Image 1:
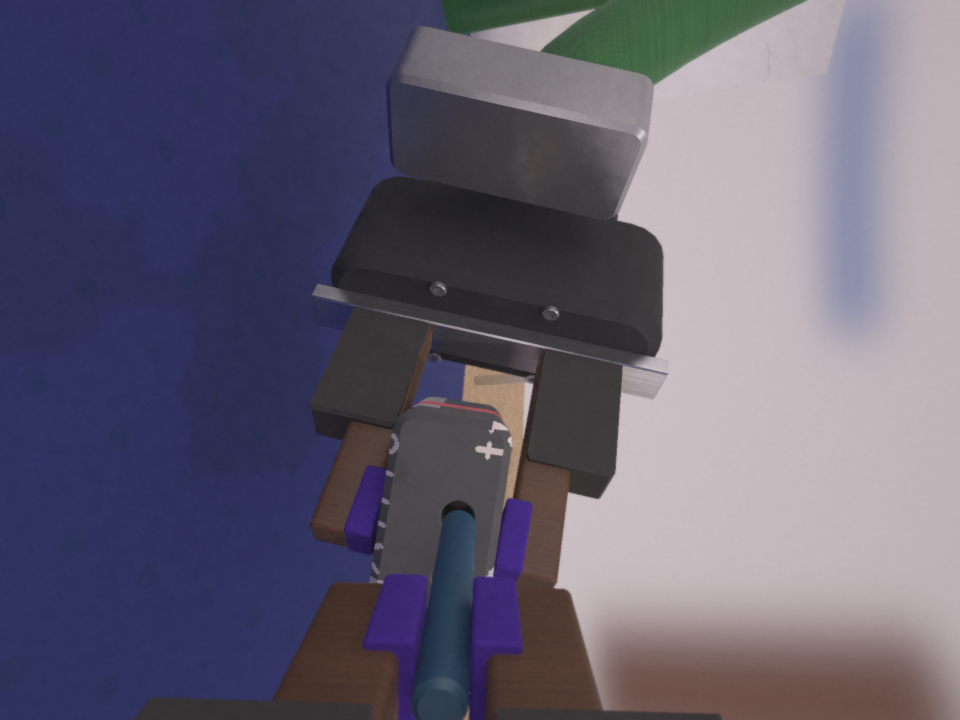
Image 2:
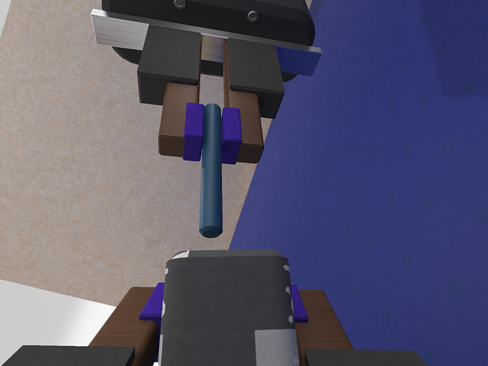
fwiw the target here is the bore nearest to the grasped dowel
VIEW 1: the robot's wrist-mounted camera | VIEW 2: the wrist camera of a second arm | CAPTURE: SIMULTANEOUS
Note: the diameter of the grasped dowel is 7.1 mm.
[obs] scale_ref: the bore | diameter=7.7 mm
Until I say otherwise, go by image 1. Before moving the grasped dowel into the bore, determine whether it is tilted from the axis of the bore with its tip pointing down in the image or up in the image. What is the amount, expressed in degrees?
8° up

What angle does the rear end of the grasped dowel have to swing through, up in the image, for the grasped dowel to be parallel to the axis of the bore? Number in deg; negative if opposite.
8

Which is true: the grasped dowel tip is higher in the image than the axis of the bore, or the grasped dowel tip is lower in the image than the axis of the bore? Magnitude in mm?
1.3 mm higher

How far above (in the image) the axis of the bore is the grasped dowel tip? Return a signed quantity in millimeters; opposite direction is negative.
1.3

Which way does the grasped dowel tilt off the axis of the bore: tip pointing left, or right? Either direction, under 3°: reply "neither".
neither

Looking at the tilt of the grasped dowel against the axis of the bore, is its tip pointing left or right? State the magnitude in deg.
1° right
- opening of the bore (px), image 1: (457, 518)
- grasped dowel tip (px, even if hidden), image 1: (458, 524)
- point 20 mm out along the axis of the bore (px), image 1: (454, 543)
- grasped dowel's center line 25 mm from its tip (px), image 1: (452, 582)
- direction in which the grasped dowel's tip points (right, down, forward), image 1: [0.01, -0.13, 0.99]
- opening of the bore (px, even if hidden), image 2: (212, 270)
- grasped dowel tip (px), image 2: (210, 234)
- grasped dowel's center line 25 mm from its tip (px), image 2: (211, 168)
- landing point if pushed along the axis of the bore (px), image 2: (210, 269)
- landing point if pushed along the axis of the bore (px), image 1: (459, 512)

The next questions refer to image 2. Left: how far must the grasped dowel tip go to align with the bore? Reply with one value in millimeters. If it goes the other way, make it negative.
-0.5
